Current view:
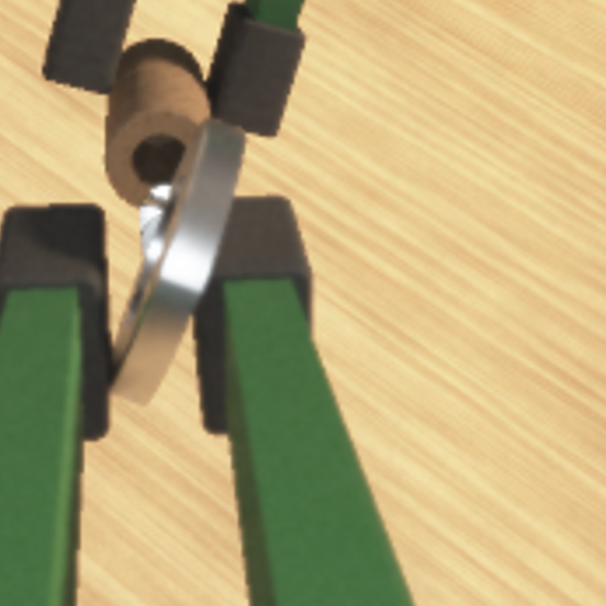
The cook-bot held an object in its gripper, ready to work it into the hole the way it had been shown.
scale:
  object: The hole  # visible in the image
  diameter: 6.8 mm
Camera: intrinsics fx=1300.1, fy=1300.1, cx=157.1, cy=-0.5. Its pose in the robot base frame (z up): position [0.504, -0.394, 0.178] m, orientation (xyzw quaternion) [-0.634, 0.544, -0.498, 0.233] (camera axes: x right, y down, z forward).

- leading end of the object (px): [167, 214]
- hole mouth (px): [160, 161]
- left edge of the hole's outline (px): [131, 164]
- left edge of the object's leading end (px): [139, 216]
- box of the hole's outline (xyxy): [131, 133, 190, 189]
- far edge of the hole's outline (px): [162, 189]
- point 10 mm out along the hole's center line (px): [163, 197]
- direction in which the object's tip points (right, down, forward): [-0.01, 0.03, 1.00]
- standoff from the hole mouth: 10 mm
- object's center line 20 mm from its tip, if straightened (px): [173, 304]
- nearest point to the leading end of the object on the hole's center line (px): [163, 197]
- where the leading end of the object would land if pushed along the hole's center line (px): [164, 177]
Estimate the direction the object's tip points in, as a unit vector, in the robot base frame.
[0.87, -0.24, -0.43]
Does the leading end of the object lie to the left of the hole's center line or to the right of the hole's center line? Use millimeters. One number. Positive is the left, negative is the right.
0
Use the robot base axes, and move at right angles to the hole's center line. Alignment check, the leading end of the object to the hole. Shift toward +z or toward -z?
+z
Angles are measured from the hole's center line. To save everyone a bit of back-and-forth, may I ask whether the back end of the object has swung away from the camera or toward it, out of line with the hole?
Toward
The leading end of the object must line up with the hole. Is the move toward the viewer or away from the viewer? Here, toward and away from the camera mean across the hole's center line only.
toward
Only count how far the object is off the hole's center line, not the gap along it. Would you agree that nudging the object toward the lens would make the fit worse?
No
